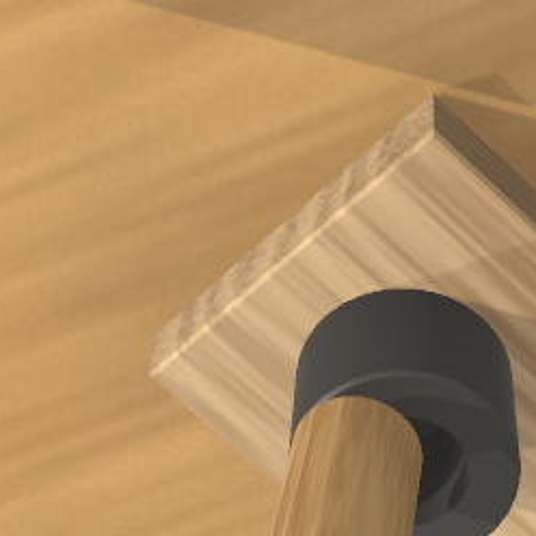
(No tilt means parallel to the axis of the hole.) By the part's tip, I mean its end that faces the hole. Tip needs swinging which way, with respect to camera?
Toward the camera.
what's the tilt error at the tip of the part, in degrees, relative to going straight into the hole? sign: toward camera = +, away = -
-2°
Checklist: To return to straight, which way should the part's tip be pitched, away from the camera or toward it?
The tip should be pitched 2° toward the camera.
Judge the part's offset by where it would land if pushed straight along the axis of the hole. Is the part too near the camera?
Yes
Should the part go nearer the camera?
No
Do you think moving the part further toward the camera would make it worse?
Yes
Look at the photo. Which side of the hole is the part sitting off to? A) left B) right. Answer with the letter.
A
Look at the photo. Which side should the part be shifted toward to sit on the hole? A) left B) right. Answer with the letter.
B
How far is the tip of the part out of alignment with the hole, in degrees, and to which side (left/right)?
5 degrees, right
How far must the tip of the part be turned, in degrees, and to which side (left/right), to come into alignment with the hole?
5 degrees, left
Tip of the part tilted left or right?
Right
